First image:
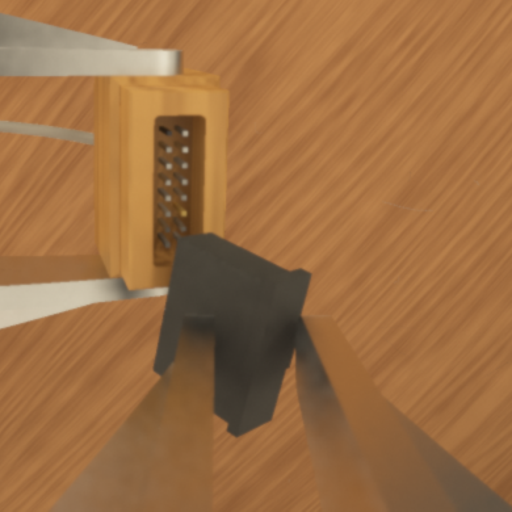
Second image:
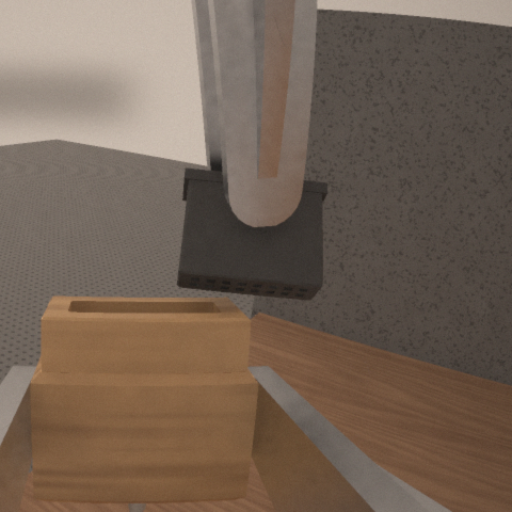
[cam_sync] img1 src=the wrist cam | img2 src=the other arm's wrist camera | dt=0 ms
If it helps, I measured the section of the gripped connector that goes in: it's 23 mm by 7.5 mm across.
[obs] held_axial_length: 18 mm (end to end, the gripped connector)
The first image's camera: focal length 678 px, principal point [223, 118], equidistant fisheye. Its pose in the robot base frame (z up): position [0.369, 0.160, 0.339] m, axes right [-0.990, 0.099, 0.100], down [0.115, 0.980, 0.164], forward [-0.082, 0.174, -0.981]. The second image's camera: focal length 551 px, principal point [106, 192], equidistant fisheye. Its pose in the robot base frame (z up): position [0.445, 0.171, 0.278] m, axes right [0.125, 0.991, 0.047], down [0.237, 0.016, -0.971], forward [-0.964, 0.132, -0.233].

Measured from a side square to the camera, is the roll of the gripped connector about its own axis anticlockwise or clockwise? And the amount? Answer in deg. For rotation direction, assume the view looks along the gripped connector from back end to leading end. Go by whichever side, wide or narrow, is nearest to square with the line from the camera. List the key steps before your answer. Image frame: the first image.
Across its leading end, its midline runs from [168, 366] to [195, 233]
Square to the camera, that would run from [141, 366] to [220, 239]
So it's rolled about 32° anticlockwise
Answer: Anticlockwise, 32°
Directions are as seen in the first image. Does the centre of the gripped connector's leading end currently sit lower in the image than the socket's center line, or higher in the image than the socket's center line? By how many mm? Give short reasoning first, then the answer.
Leading end at [181, 303], socket at [178, 192]
Gap along the axis ≈ 3.1 mm
Pushed straight in, it lands at [176, 295]
Its miss has a component of 102.5 px toward the bottom of the picture
Scale that way ≈ 6.17 px/mm
Offset = 102.5 / 6.17 = 16.6 mm
Answer: Lower, 16.6 mm
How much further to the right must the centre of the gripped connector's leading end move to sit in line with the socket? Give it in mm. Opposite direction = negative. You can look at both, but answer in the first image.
+0.7
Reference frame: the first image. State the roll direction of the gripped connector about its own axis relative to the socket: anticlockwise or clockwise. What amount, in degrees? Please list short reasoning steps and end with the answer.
Across its leading end, its midline runs from [168, 366] to [195, 233]
Matched to the socket, that would run from [175, 363] to [188, 235]
So it's rolled about 7° clockwise
Answer: Clockwise, 7°
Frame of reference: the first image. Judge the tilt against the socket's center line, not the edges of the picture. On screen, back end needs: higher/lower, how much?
Higher, 9°
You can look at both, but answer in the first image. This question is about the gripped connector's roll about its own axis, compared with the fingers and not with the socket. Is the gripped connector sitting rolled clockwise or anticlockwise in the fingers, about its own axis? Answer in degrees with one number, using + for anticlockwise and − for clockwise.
-15
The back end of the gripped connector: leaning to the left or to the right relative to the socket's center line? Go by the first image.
Right
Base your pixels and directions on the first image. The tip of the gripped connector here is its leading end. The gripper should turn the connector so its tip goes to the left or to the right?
So the tip goes to the right.
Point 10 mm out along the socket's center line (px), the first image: [196, 209]
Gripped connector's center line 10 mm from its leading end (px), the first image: [228, 331]
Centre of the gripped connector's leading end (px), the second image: [248, 287]
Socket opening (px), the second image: [144, 307]
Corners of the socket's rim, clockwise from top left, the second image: [71, 300], [212, 301], [222, 312], [67, 312]
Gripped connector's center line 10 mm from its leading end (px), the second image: [252, 231]
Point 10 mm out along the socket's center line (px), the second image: [145, 244]
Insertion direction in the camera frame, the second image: [-0.01, 1.00, 0.02]
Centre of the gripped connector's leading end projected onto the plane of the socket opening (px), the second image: [247, 306]
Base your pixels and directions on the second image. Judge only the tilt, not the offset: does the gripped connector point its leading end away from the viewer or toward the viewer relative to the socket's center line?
Toward
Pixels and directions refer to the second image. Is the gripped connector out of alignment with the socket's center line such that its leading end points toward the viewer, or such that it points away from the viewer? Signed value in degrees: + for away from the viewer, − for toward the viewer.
-30
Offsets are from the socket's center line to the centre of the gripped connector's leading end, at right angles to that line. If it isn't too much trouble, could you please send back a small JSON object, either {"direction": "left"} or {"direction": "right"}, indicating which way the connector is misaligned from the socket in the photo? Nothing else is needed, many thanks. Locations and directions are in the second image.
{"direction": "right"}
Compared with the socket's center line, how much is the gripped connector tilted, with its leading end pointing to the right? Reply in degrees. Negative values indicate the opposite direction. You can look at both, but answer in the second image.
-4
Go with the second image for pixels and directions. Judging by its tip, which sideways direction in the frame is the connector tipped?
Left
